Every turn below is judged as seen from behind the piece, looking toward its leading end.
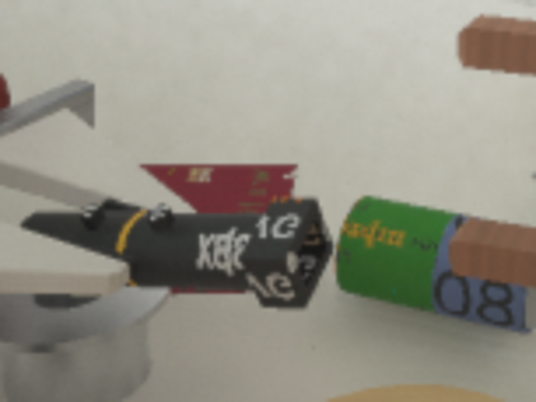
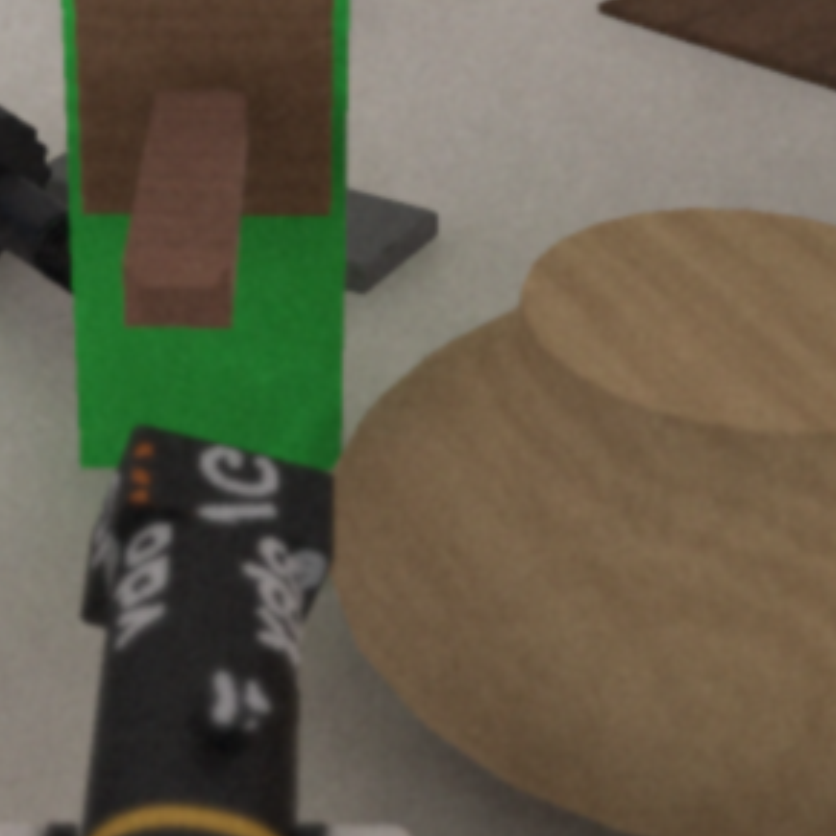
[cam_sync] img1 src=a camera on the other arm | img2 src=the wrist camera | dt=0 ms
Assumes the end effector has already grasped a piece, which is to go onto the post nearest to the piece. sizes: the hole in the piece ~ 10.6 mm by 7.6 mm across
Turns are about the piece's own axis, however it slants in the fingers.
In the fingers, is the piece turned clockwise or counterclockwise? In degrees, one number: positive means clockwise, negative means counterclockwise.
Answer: 18
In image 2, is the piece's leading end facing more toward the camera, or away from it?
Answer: away
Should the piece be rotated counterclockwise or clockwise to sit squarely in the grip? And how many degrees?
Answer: counterclockwise, 18°
